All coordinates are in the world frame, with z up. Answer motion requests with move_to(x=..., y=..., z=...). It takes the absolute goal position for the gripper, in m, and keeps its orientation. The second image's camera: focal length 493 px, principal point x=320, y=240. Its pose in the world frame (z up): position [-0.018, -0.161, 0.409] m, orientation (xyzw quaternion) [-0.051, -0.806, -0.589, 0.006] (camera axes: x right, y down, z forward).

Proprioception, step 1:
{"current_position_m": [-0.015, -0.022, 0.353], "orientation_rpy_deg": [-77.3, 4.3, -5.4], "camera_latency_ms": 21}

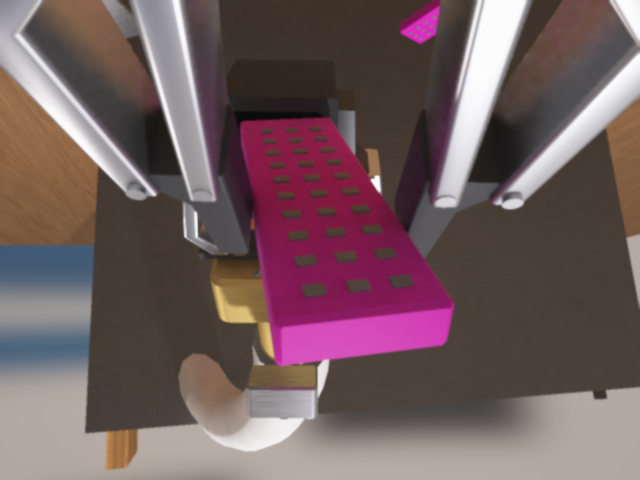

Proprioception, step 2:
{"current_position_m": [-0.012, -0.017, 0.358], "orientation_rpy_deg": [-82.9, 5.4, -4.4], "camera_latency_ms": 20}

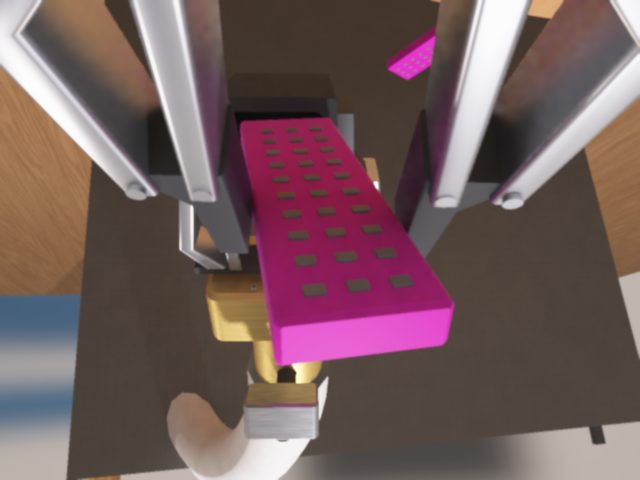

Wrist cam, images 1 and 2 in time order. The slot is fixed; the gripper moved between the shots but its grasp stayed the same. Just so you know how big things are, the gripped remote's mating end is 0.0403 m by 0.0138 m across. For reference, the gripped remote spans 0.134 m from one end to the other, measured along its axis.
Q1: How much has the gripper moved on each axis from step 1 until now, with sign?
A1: [0.003, 0.005, 0.005]
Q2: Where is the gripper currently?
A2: [-0.012, -0.017, 0.358]
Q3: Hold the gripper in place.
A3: move_to(x=-0.012, y=-0.017, z=0.358)
